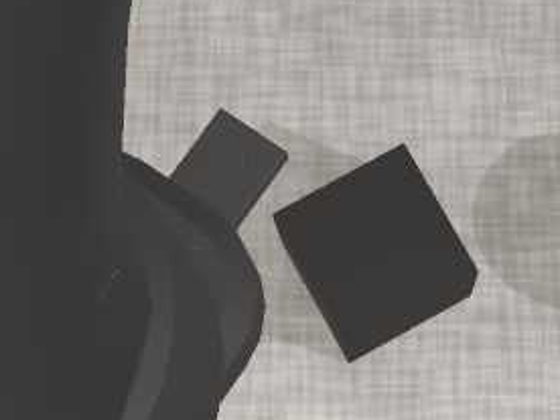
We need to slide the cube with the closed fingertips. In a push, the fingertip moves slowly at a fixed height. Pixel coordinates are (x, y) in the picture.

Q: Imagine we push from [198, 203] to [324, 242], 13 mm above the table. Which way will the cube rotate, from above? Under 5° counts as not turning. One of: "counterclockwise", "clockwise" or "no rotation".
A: no rotation

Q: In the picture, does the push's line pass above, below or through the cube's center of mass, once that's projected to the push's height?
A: Through it

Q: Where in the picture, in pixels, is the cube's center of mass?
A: [375, 256]

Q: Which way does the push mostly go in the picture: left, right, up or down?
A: right
